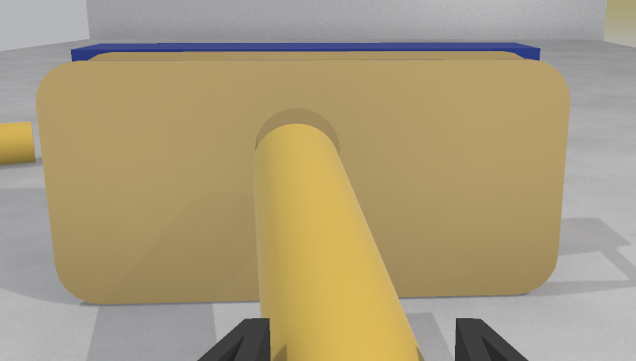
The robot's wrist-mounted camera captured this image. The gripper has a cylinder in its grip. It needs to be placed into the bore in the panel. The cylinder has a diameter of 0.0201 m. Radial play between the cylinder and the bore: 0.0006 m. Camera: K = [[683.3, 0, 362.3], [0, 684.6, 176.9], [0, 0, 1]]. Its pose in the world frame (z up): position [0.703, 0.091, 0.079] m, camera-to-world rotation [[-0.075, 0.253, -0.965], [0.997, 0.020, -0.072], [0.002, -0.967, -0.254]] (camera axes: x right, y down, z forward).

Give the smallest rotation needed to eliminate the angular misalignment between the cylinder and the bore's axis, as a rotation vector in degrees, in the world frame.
[1, -6, -6]
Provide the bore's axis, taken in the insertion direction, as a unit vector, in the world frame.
[-0.99, -0.13, 0.00]
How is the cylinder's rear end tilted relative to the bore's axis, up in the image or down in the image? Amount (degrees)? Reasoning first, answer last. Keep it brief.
Tip at (296, 165)
50 mm back along its center line: (319, 266)
If it were straight, that would be at (284, 238)
The difference has a component of 30.5 px down in the image
At about 5.75 px/mm, that's 30.5 / 5.75 = 5.3 mm
Its rear end leans asin(5.3 / 50) = 6° that way, so its tip points up in the image
=> Down, 6°
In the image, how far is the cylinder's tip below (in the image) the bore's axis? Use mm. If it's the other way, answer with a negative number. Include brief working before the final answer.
Tip at (296, 165), bore at (297, 150)
Gap along the axis ≈ 13.8 mm
Pushed straight in, it lands at (298, 152)
Its miss has a component of 2.2 px down in the image
Scale that way ≈ 3.88 px/mm
Offset = 2.2 / 3.88 = 0.6 mm
=> 0.6
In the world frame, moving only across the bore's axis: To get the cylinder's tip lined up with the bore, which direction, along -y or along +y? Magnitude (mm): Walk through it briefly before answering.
Move right ≈ -0.1 mm, along [-0.13, 0.99, 0.00]
Move down in the image ≈ -0.6 mm, along [0.00, 0.00, -1.00]
y: -0.1 × 0.99 + -0.6 × 0.0 = -0.1 mm
=> -y, 0.1 mm
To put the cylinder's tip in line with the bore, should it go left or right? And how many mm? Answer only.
Left, 0.1 mm
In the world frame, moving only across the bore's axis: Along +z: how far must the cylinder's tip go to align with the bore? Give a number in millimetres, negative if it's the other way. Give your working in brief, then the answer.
Move right ≈ -0.1 mm, along [-0.13, 0.99, 0.00]
Move down in the image ≈ -0.6 mm, along [0.00, 0.00, -1.00]
z: -0.1 × 0.0 + -0.6 × -1.0 = 0.6 mm
=> 0.6
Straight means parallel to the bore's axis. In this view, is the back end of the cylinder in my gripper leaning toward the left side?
No
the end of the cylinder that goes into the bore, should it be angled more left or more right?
right
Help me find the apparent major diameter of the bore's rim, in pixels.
84 px
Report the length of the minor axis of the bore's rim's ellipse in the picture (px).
82 px
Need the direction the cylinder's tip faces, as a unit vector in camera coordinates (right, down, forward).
[-0.17, -0.35, 0.92]
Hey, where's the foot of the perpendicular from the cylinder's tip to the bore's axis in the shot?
(295, 162)
